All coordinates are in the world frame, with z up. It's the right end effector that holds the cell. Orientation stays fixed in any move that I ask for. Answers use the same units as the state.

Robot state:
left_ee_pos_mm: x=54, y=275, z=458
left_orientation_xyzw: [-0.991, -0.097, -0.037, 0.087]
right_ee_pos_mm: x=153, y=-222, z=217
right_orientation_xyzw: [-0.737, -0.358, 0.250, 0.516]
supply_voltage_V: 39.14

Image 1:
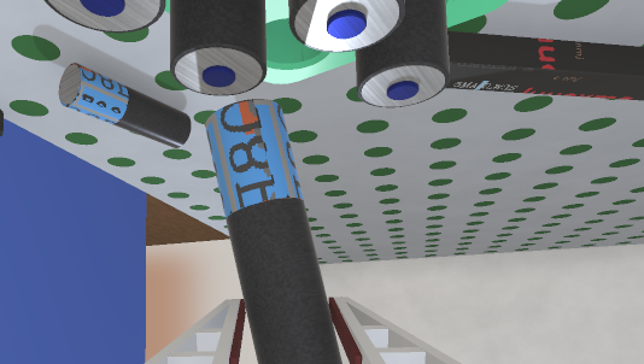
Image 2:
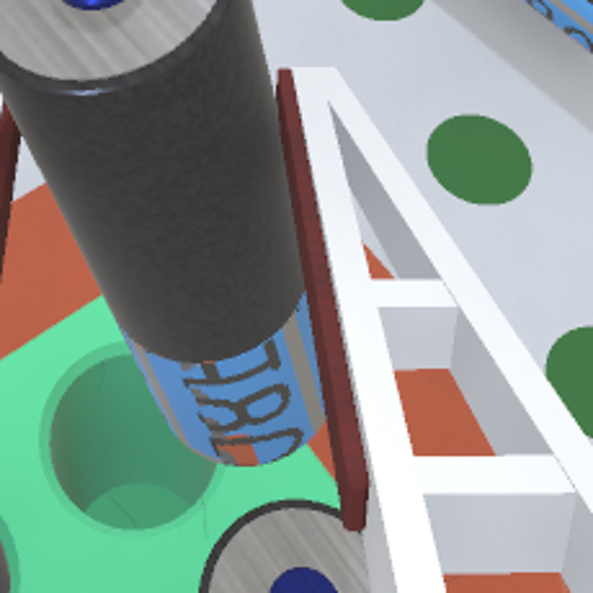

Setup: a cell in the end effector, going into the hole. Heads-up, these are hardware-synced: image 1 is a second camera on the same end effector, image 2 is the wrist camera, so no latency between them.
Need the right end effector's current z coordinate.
217

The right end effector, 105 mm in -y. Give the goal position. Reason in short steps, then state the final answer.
Now at x=153, y=-222, z=217
Move by x=0, y=-105, z=0
x: 153 + 0 = 153
y: -222 - 105 = -327
z: 217 + 0 = 217
Final answer: x=153, y=-327, z=217
